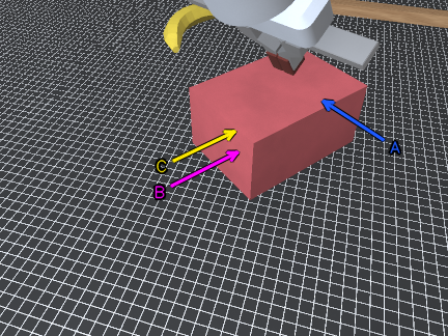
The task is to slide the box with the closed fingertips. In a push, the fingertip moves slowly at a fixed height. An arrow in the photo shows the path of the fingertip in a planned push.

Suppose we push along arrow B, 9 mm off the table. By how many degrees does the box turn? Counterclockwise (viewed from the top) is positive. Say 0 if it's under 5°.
0
